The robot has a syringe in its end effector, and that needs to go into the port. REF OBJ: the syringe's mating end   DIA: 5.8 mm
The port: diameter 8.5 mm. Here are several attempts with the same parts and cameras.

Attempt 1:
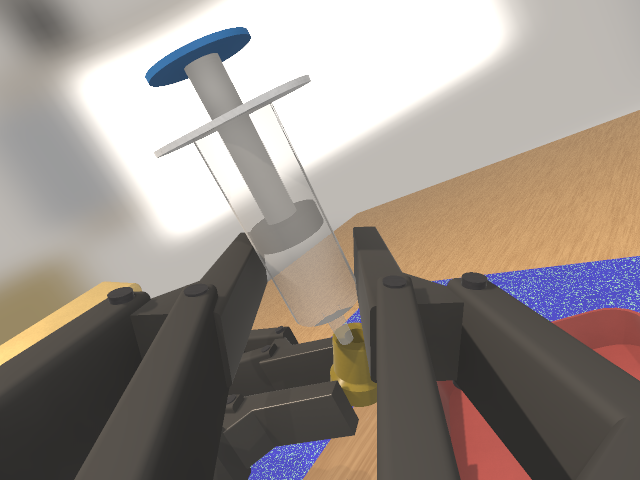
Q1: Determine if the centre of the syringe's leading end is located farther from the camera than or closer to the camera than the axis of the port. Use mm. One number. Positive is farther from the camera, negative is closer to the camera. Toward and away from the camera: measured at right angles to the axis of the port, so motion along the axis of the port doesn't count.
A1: -9
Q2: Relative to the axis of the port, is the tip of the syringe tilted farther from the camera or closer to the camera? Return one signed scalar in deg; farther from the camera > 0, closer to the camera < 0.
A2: +3
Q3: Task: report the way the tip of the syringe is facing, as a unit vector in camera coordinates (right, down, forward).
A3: [0.42, 0.84, 0.34]

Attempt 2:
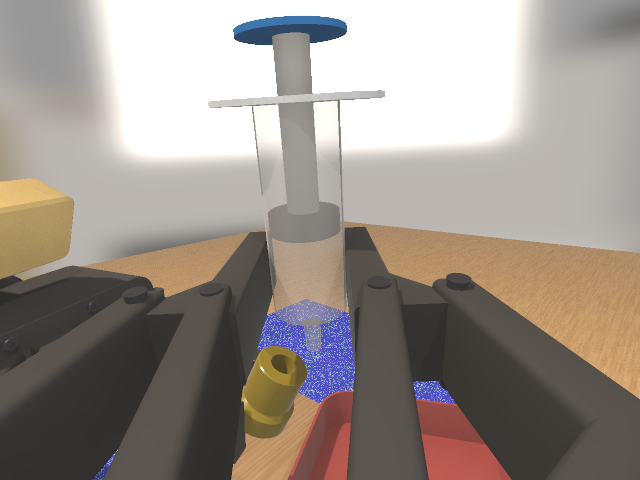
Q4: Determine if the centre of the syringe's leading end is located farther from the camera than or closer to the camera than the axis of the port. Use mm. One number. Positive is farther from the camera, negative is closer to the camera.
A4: +4
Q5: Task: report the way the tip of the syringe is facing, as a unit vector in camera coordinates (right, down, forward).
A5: [0.06, 0.94, 0.34]

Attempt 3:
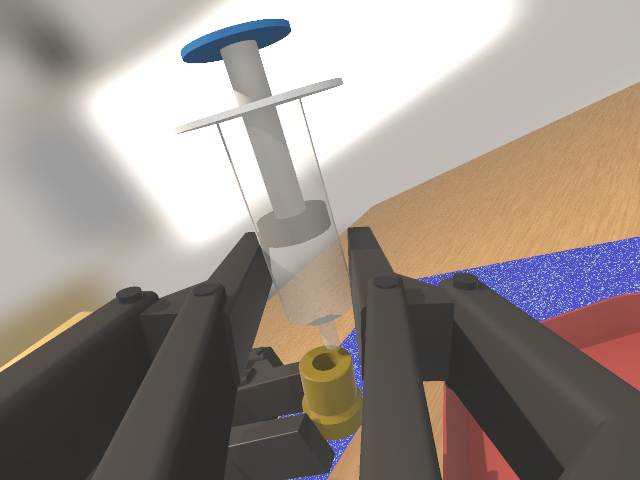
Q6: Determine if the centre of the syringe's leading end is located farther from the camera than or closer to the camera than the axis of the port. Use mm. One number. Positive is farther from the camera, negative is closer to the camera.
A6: +4
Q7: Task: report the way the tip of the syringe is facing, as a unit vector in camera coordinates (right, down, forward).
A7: [0.27, 0.90, 0.34]

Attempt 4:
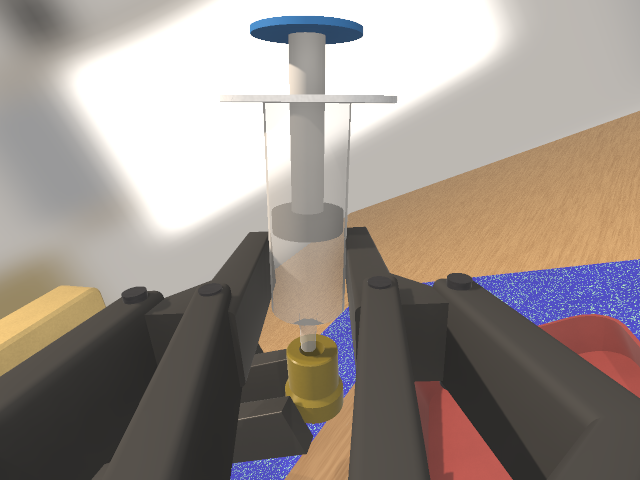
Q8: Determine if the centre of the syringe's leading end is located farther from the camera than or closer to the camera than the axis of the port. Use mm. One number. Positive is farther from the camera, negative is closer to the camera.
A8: -3
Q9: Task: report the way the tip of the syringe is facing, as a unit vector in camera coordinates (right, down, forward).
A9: [-0.01, 0.94, 0.34]

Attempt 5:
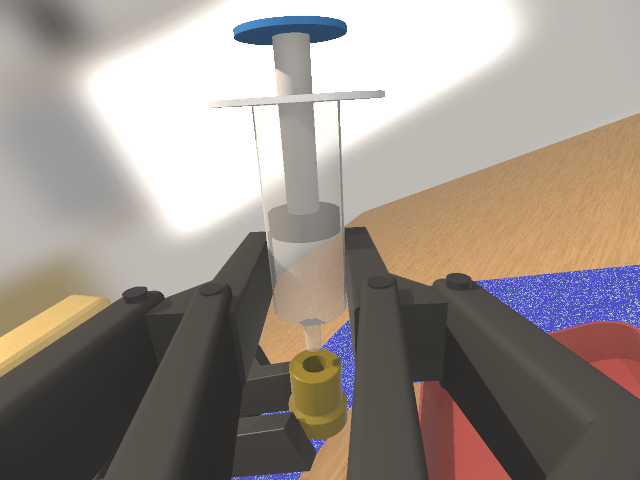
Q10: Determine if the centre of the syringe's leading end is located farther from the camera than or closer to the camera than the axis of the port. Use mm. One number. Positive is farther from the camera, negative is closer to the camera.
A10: 0
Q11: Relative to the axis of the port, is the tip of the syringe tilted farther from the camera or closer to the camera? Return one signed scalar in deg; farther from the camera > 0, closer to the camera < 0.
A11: 0
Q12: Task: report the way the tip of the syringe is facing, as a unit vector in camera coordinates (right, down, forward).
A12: [0.06, 0.94, 0.34]

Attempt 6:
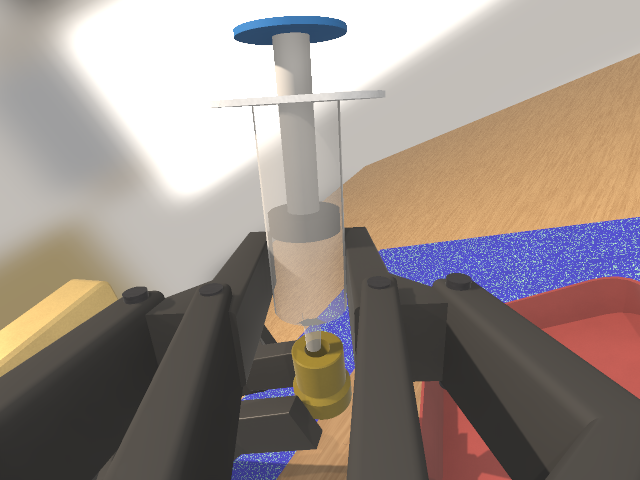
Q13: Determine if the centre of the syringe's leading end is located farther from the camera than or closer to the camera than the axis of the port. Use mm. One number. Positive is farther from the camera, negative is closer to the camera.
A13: -1
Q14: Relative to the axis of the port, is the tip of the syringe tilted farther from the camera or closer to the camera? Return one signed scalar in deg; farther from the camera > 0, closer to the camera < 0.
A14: -7
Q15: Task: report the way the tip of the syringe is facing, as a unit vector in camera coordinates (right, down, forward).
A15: [0.06, 0.94, 0.34]

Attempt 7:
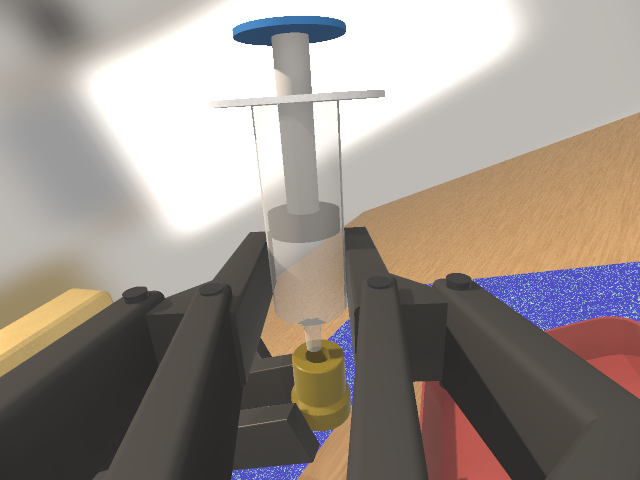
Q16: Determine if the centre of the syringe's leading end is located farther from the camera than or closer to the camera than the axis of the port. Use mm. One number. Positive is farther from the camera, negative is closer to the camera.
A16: 0
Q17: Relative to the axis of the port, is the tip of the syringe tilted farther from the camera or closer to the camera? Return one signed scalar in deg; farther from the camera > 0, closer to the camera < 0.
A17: 0
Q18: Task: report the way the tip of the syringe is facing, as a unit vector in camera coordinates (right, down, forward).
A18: [0.06, 0.94, 0.34]

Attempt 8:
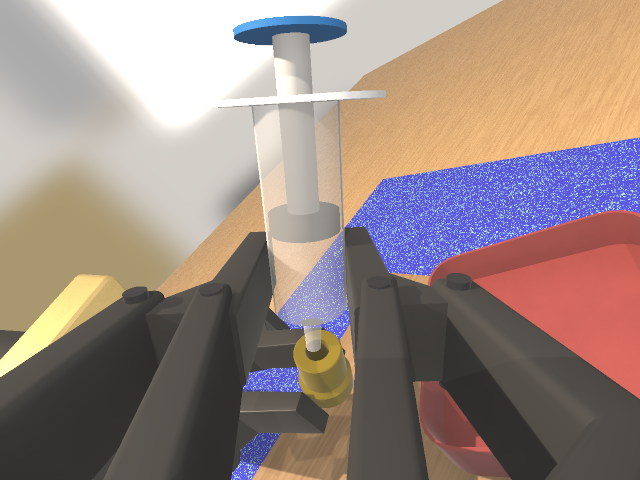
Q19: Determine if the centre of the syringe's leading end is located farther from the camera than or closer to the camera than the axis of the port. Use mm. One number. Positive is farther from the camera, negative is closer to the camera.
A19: -4
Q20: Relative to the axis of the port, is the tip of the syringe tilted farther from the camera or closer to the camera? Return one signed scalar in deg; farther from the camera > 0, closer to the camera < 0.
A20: -17
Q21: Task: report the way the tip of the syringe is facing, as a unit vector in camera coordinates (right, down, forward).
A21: [0.06, 0.94, 0.34]
